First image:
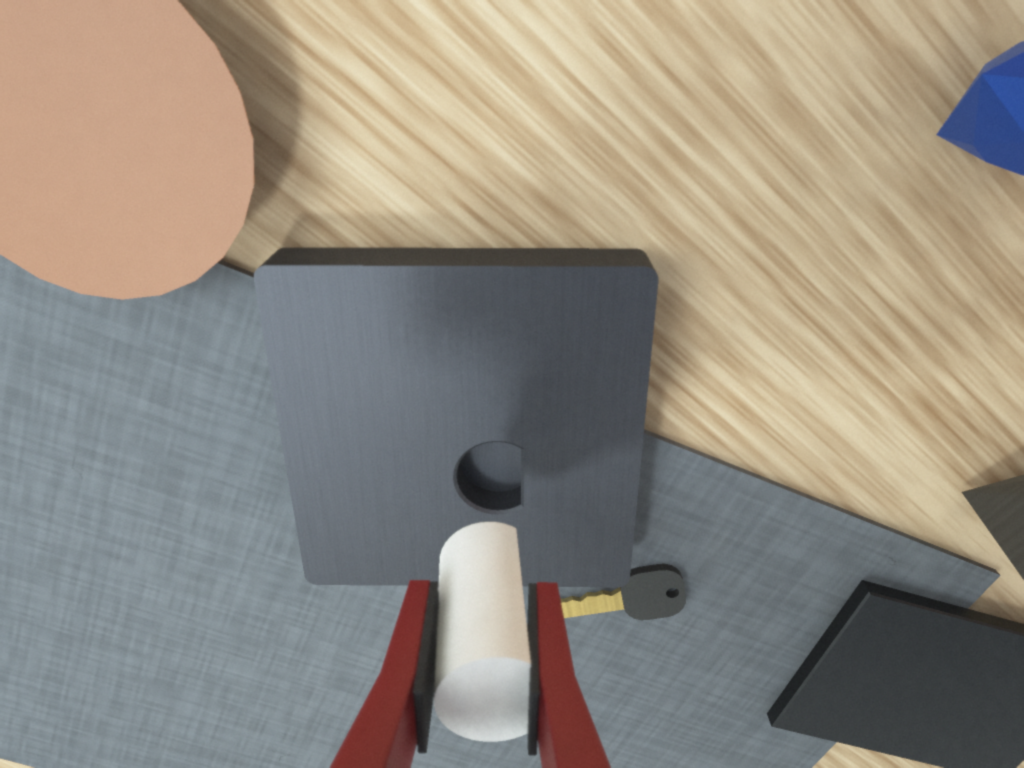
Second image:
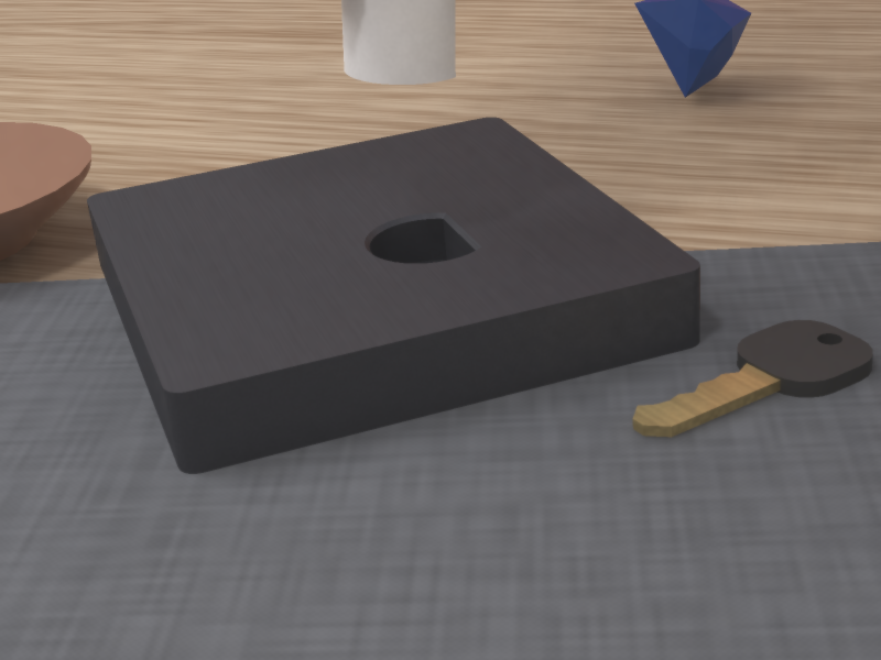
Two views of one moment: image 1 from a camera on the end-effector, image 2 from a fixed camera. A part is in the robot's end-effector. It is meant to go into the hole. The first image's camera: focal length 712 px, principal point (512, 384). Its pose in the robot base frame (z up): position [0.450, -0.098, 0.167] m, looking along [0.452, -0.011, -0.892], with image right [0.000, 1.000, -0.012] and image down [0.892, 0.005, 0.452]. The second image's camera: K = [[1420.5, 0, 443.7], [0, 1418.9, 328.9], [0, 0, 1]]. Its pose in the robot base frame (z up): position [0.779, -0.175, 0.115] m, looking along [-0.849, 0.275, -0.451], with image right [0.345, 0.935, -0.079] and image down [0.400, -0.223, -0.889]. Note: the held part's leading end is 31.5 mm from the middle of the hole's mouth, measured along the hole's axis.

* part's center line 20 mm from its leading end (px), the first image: (491, 630)
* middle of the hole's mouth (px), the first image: (497, 478)
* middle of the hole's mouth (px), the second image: (427, 237)
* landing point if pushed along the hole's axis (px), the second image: (421, 238)

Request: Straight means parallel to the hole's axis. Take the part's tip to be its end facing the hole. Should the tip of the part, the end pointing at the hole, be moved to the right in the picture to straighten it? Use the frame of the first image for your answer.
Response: Yes

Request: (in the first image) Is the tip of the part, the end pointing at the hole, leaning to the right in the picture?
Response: No
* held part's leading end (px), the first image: (488, 560)
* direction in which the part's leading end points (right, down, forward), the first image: [-0.06, -0.45, 0.89]
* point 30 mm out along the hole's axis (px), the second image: (412, 75)
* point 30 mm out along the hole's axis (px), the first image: (493, 556)

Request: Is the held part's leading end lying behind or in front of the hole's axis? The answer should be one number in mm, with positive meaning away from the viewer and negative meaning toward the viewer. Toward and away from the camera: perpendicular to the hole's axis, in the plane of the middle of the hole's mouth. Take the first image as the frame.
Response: -0.1
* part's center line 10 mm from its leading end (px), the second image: (404, 9)
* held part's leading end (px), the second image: (405, 68)
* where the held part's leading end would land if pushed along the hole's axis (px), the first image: (493, 478)
